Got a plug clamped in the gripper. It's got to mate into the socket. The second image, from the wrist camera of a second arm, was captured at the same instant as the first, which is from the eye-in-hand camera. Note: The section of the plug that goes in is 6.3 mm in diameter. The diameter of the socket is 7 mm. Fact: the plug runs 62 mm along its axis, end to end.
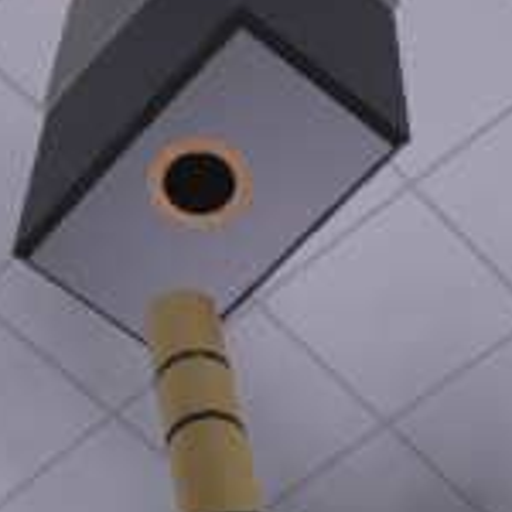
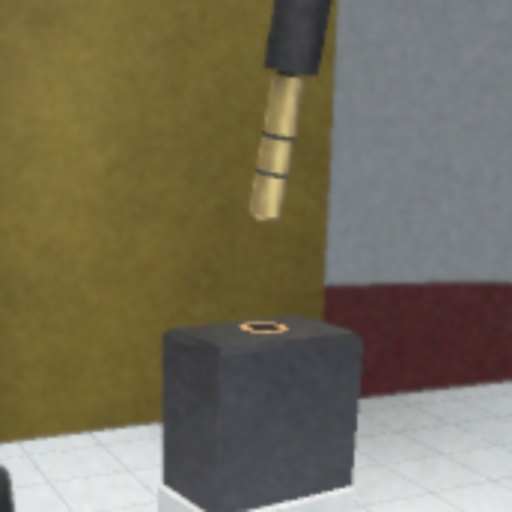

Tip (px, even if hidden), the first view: [179, 311]
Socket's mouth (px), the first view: [199, 183]
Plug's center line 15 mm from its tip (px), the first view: [203, 427]
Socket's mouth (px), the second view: [263, 327]
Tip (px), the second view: [263, 217]
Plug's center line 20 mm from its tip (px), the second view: [281, 120]
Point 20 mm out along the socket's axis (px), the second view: [267, 230]
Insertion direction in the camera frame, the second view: [-0.03, 0.93, 0.37]
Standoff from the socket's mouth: 22.7 mm
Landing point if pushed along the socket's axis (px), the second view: [259, 327]
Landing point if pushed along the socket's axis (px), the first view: [191, 186]
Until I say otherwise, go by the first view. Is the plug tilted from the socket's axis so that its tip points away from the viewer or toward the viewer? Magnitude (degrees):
5° toward
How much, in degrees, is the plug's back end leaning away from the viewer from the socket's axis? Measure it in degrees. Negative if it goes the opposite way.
5
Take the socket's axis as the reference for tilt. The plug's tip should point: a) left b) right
b
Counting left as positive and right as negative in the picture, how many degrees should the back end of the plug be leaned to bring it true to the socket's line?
10°
